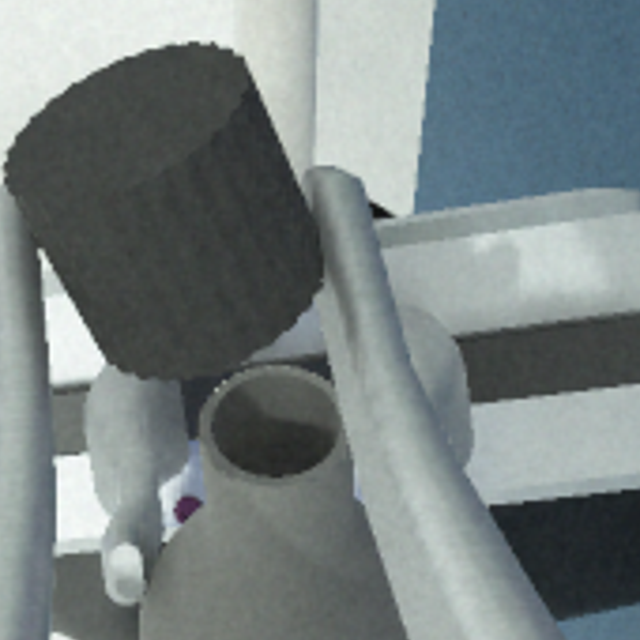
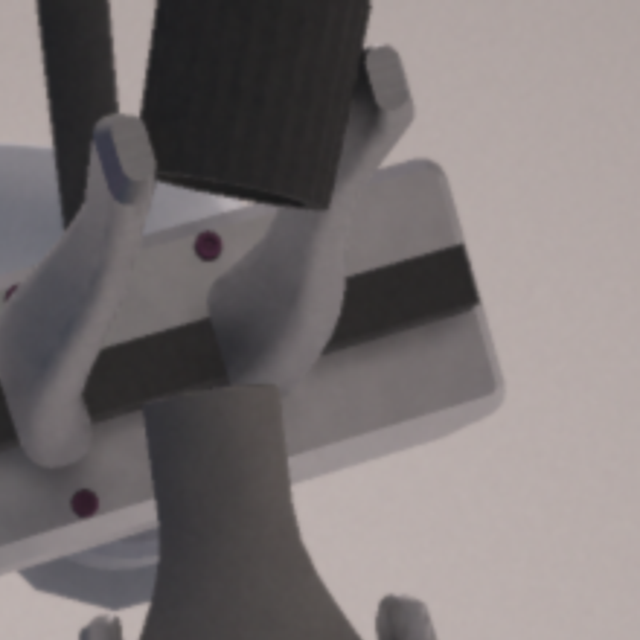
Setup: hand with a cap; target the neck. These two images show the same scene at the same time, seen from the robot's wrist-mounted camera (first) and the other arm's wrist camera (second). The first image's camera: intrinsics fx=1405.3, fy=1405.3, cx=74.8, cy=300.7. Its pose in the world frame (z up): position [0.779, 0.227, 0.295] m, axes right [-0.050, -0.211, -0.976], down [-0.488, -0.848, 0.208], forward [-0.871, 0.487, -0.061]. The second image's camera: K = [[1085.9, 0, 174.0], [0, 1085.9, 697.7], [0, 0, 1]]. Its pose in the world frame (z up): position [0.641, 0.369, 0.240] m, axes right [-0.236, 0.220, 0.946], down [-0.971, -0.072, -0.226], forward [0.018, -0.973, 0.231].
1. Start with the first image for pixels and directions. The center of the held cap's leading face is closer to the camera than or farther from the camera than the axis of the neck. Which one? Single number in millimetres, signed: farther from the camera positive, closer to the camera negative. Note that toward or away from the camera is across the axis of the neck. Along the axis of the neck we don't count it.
-0.6
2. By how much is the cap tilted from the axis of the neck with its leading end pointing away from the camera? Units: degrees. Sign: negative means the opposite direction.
-11
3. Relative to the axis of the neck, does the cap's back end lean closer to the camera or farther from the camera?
farther
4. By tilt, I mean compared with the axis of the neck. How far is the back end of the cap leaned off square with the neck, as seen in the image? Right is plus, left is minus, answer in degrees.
-17°
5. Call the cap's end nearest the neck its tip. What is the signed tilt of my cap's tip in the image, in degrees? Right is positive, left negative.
17°
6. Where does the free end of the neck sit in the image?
(275, 424)
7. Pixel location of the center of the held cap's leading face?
(209, 293)
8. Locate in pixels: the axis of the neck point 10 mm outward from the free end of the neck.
(271, 348)
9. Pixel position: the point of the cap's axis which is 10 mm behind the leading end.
(157, 189)
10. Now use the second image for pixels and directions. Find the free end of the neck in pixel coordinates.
(210, 394)
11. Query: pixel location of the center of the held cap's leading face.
(230, 191)
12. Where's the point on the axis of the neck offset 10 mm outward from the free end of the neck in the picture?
(195, 283)
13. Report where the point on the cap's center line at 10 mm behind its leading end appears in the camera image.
(252, 68)
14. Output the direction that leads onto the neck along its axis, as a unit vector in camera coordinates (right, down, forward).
[0.14, 0.97, 0.19]
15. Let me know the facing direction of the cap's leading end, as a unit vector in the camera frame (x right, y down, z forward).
[-0.17, 0.92, 0.36]
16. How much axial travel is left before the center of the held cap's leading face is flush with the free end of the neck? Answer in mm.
17.7 mm
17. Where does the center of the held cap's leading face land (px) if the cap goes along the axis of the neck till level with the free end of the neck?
(254, 388)
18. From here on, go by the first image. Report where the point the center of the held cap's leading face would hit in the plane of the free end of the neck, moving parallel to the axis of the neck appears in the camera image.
(223, 433)
